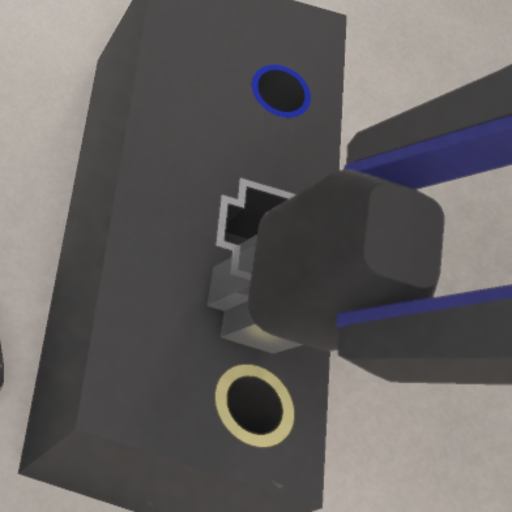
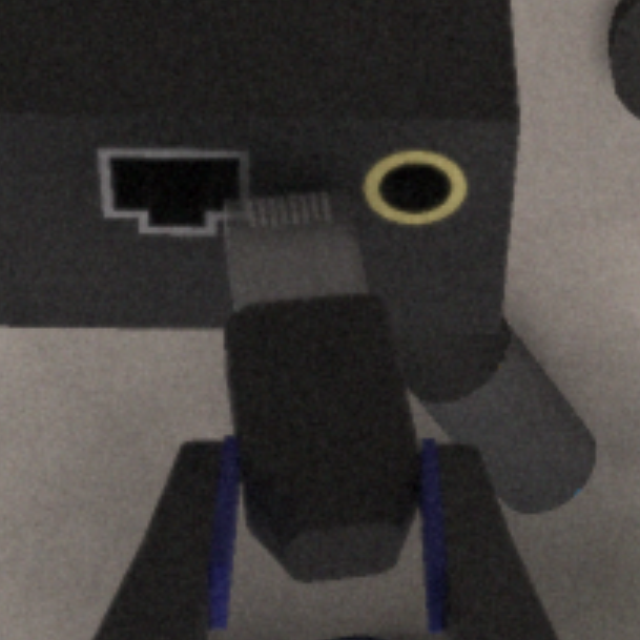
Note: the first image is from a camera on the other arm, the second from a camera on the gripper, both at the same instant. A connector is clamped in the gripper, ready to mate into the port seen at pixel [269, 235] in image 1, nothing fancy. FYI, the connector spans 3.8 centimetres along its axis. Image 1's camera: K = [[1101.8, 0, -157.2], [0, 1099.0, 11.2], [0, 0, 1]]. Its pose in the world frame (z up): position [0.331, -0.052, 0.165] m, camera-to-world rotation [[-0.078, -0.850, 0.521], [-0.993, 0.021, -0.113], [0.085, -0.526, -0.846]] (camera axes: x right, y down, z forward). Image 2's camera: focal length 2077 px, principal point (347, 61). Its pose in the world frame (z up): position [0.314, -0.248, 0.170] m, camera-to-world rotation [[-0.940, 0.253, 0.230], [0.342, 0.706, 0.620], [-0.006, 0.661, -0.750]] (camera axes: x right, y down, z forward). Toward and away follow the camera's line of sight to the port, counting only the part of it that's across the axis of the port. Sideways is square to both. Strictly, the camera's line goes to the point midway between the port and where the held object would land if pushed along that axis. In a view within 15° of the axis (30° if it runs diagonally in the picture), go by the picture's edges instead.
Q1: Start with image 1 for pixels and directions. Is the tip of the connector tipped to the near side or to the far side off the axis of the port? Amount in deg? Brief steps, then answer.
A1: If it were straight, the connector would be seen about 30° from end-on
It's seen about 23° from end-on
Its back end leans 30 - 23 = 7° to the near side, so its tip points to the far side
So: far side, 7 deg
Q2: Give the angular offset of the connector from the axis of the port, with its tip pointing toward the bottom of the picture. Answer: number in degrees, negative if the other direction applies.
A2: -5
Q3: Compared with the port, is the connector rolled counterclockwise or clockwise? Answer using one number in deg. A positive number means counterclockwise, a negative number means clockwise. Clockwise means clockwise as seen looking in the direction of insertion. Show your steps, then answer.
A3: Across its tip, its midline runs from (245, 345) to (259, 255)
Matched to the port, that would run from (245, 345) to (259, 255)
So it's rolled about 0°
So: 0
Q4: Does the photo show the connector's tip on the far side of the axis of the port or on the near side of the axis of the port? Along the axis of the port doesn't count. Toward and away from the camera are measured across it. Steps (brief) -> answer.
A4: Image 1: tip at (252, 299), port at (269, 235)
Image 2: tip at (285, 217), port at (175, 184)
Let g be the gap along the axis, d the offset away from image 1's camera, and s the offset downward in image 1
s ≈ 4.7 mm
In image 1 it looks -7.1 mm out along the axis: 0.54 g + 0.84 d - 0.02 s = -7.1
In image 2 it looks 2.2 mm out along the axis: 0.71 g - 0.37 d - 0.6 s = 2.2
Solving: g = 2.0 mm, d = -9.7 mm
So: near side
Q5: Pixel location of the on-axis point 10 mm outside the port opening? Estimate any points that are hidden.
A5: (302, 206)
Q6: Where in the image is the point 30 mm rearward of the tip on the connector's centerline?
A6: (364, 252)
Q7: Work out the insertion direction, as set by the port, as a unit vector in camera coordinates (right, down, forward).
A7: [-0.09, 0.53, 0.85]
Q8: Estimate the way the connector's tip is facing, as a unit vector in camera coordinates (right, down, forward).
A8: [-0.04, 0.40, 0.92]
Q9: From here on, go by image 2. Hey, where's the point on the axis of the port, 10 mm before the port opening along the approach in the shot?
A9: (167, 262)
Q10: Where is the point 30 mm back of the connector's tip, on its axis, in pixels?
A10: (330, 474)
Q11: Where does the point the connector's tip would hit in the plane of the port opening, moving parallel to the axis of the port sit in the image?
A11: (286, 201)
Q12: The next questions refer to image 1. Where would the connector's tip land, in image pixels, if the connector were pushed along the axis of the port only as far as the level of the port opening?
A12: (246, 304)
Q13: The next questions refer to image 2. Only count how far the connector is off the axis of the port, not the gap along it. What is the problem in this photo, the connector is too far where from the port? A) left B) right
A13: B
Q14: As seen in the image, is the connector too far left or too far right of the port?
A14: Too far right
